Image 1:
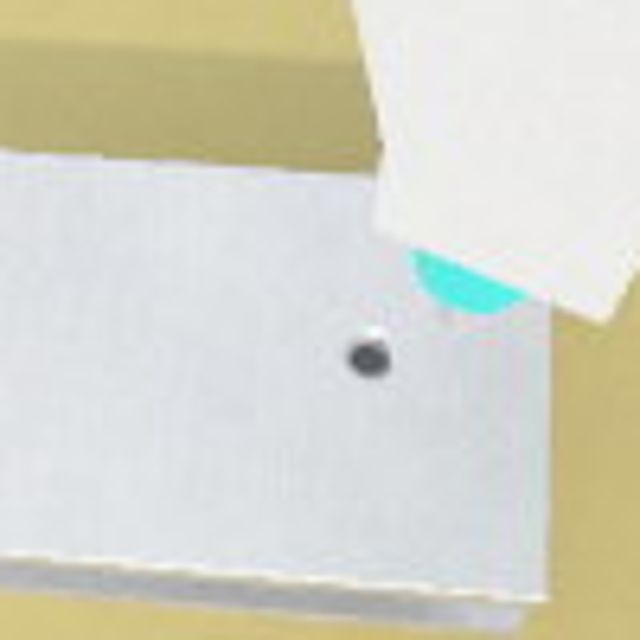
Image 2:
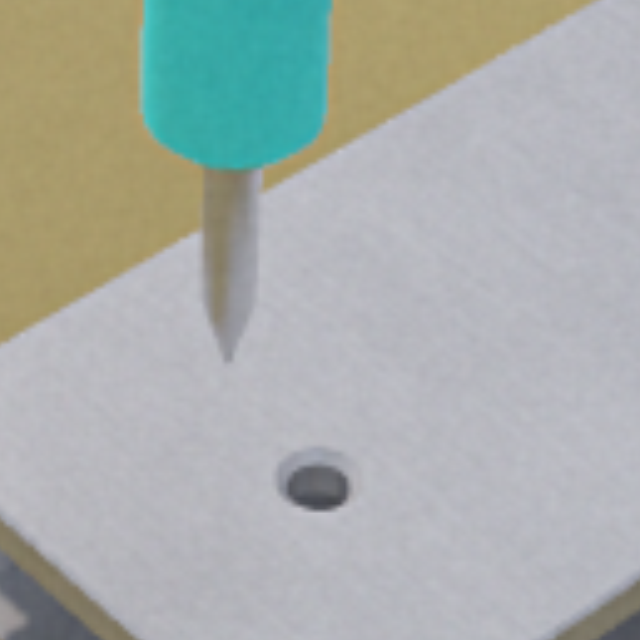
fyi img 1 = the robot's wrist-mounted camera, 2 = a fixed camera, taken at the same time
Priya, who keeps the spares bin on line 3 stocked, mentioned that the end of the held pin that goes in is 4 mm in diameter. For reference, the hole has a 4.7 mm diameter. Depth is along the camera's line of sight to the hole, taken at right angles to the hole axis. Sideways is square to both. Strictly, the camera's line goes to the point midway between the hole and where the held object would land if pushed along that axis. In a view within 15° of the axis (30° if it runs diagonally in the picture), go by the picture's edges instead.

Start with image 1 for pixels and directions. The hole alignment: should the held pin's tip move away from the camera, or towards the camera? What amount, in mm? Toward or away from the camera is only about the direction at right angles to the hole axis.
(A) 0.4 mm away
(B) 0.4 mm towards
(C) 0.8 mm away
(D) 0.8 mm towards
C

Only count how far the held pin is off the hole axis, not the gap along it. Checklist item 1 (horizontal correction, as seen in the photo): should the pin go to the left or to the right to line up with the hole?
Left

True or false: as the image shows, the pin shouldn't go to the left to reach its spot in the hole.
False
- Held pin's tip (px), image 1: [450, 335]
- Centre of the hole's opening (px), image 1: [370, 353]
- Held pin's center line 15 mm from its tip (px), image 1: [468, 281]
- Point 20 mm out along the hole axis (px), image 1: [393, 284]
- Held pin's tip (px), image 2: [227, 360]
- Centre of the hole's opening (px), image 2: [318, 479]
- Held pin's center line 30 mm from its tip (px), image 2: [236, 17]
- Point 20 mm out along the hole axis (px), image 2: [326, 278]
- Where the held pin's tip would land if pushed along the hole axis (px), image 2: [225, 500]
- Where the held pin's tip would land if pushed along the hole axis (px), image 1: [430, 381]
